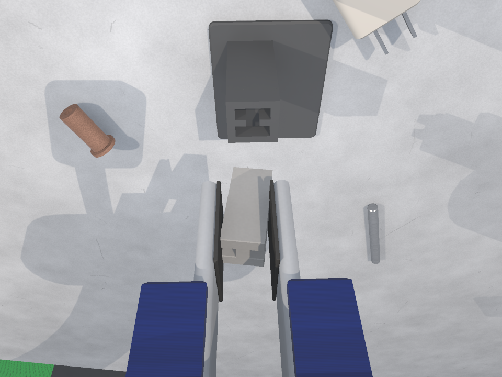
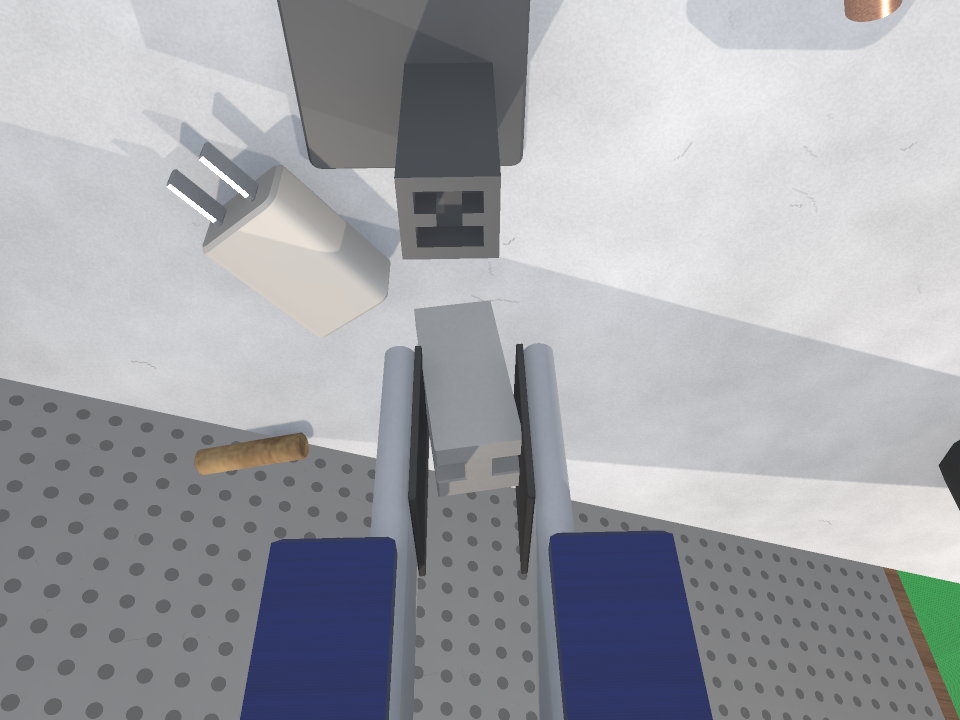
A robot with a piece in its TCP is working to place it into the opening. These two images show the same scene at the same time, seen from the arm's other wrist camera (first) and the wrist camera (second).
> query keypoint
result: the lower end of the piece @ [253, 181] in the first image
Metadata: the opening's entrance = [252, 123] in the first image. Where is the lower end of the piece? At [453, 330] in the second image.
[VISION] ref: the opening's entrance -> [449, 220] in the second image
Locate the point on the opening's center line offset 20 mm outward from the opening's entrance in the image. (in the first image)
[254, 158]

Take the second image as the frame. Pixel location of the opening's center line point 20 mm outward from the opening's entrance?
[449, 288]

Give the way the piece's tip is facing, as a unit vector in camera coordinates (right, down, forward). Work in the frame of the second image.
[-0.16, -0.74, 0.65]

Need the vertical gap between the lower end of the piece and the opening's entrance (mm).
30.8 mm

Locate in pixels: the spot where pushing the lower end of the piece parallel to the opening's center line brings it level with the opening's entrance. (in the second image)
[453, 219]

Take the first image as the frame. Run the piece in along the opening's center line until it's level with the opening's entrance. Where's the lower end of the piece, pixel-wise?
[250, 123]

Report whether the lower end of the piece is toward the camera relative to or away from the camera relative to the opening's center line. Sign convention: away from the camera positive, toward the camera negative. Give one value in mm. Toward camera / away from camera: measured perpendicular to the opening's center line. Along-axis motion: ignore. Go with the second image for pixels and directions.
-0.1

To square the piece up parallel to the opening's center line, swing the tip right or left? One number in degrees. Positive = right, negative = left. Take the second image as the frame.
8

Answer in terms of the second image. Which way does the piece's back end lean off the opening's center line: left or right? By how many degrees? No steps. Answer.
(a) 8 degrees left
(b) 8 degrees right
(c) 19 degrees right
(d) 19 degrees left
b

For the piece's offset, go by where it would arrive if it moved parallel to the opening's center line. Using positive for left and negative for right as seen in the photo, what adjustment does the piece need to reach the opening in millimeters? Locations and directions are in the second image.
+0.8 mm

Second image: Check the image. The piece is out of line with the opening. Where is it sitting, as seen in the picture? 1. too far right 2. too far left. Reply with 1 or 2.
1
